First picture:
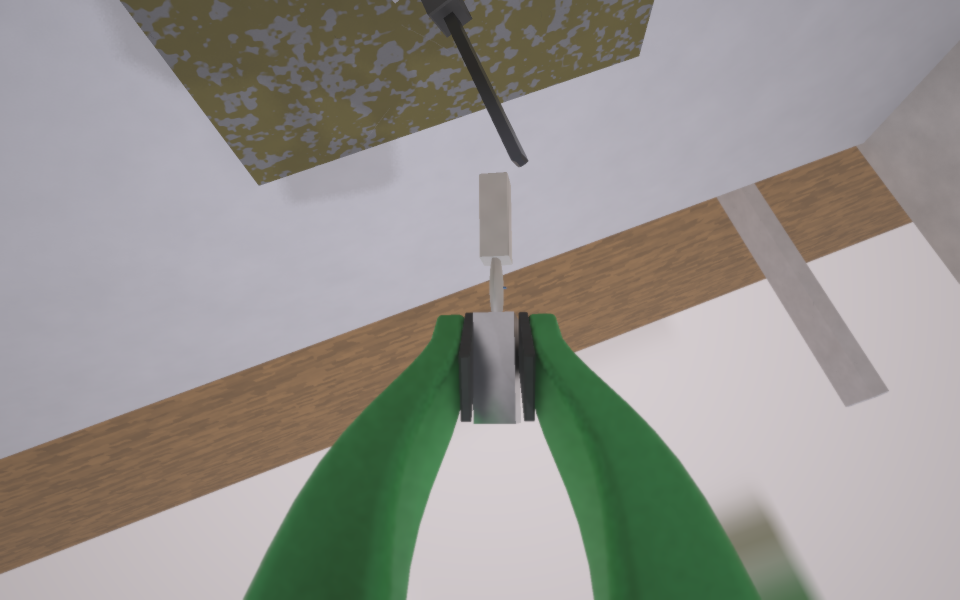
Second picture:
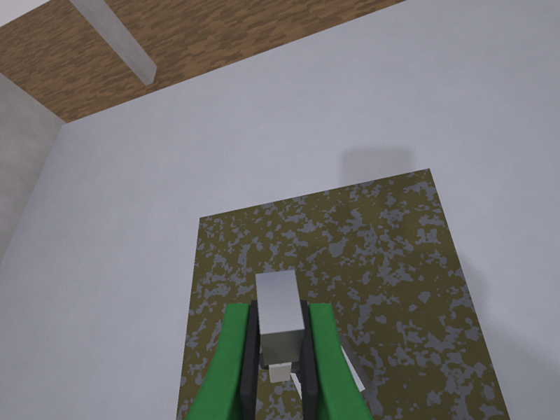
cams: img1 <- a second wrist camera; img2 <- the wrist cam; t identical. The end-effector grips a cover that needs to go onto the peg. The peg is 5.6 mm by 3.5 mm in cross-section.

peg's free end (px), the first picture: (521, 162)
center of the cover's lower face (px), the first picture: (495, 179)
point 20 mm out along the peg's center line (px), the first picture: (549, 221)
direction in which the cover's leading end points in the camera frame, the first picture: [-0.01, -0.98, 0.19]
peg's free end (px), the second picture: (261, 360)
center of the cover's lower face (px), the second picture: (278, 368)
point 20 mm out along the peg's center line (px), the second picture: (240, 356)
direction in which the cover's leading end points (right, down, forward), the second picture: [0.00, 0.64, 0.77]
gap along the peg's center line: 4.5 mm
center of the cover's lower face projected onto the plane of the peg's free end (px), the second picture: (282, 368)
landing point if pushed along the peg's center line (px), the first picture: (489, 166)

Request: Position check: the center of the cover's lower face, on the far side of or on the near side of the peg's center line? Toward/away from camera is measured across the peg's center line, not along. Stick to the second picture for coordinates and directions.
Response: near side

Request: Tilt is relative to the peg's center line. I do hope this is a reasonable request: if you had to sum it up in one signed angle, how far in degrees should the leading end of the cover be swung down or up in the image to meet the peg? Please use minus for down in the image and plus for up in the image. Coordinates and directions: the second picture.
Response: +14°

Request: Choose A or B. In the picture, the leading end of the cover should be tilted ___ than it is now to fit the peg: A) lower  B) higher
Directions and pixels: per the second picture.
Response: B

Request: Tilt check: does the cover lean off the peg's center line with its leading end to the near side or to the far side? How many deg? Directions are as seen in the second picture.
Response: 19 deg to the far side

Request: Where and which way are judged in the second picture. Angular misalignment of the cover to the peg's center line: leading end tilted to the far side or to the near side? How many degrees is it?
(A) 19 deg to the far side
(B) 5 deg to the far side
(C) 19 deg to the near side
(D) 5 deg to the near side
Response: A

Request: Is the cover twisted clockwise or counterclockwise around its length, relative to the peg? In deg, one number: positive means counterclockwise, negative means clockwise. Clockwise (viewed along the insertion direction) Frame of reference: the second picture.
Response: -17

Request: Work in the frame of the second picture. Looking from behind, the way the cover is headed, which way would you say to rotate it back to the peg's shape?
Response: Counterclockwise.

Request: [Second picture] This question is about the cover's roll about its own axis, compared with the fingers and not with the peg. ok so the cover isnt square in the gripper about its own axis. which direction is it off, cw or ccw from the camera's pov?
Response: ccw

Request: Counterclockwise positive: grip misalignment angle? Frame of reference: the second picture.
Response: +7°

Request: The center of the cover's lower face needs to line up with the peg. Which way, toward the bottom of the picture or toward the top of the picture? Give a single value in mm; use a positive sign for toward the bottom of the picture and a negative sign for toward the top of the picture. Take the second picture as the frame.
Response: -1.8

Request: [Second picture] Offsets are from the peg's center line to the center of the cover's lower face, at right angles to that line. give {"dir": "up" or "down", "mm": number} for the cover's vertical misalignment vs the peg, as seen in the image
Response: {"dir": "down", "mm": 1.8}

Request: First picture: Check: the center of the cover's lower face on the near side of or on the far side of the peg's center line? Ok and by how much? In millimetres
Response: 5.7 mm to the near side

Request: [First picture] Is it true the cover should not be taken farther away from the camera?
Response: No

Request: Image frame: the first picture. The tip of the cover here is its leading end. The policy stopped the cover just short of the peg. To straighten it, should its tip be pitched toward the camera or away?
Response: Its tip should be pitched away from the camera.

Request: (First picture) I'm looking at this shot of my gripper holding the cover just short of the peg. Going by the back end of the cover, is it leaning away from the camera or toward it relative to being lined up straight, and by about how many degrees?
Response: Away from the camera, 5°
